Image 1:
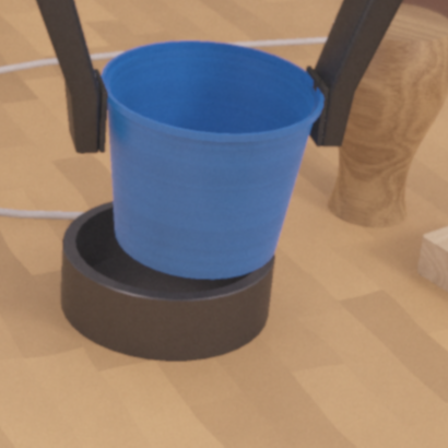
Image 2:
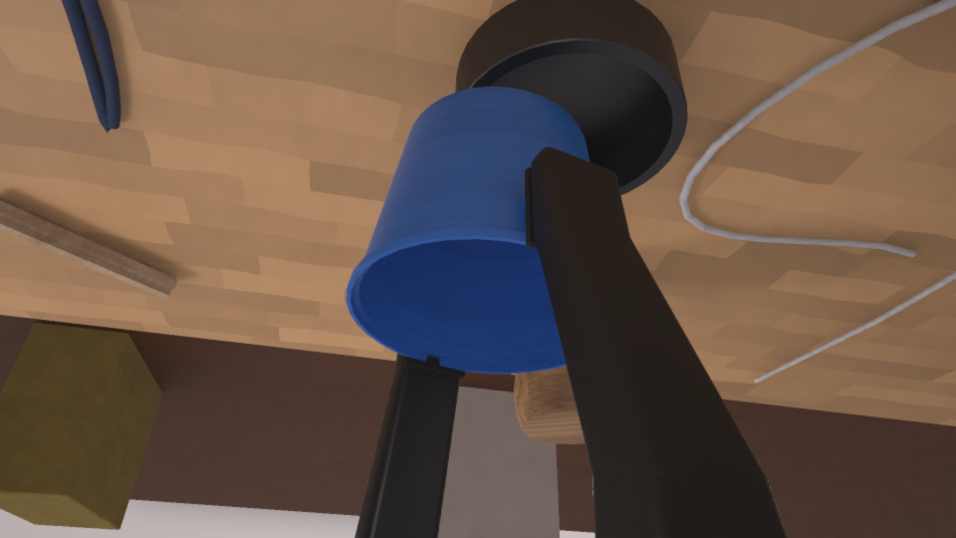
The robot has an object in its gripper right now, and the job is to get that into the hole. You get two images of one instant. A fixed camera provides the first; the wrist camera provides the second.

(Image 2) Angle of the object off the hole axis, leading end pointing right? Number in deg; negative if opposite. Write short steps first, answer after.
Leading end at [496, 157]
30 mm back along its center line: [489, 248]
If it were straight, that would be at [495, 248]
The difference has a component of 5.1 px left
At about 4.07 px/mm, that's 5.1 / 4.07 = 1.3 mm
Its back end leans asin(1.3 / 30) = 2° that way, so its leading end points right
Final answer: 2
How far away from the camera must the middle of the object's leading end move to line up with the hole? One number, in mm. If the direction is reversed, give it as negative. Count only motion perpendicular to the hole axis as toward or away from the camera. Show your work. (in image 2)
Image 2: leading end at [496, 157], hole at [567, 137]
Image 1: leading end at [195, 234], hole at [169, 244]
Let g be the gap along the axis, d the offset away from image 2's camera, and s the offset to the right in image 2
s ≈ -20.3 mm
In image 2 it looks 3.4 mm out along the axis: 0.72 g + 0.7 d + 0.05 s = 3.4
In image 1 it looks 7.8 mm across the axis (right is positive): 0.7 d - 0.72 s = 7.8
Solving: g = 15.6 mm, d = -9.7 mm
Final answer: 9.7
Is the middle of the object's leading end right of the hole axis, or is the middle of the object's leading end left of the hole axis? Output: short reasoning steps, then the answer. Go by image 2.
Leading end at [496, 157], hole at [567, 137]
Gap along the axis ≈ 15.5 mm
Pushed straight in, it lands at [496, 117]
Its miss has a component of 70.2 px left
Scale that way ≈ 3.47 px/mm
Offset = 70.2 / 3.47 = 20.2 mm
Final answer: left
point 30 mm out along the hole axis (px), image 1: [175, 159]
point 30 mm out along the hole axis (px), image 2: [573, 218]
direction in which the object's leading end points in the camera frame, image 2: [0.07, -0.84, 0.54]
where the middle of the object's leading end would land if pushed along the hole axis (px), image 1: [192, 279]
